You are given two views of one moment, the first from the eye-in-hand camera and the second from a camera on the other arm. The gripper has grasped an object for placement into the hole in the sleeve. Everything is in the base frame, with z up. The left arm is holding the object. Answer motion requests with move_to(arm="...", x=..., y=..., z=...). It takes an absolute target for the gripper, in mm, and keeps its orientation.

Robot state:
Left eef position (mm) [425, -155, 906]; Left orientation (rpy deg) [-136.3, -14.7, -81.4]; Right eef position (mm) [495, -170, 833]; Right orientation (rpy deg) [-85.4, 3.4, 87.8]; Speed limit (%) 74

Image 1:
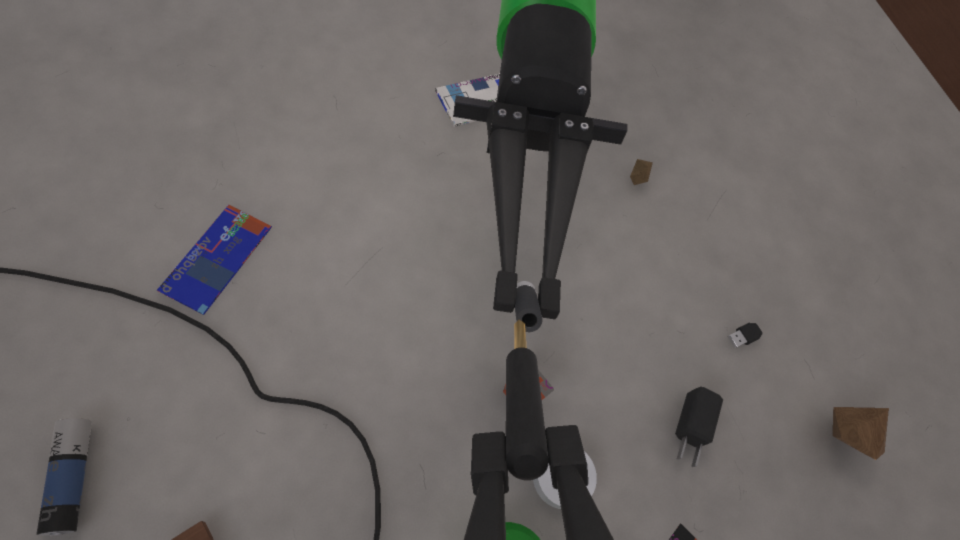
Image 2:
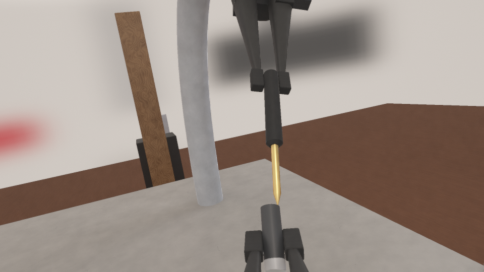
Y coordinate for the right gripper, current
-170
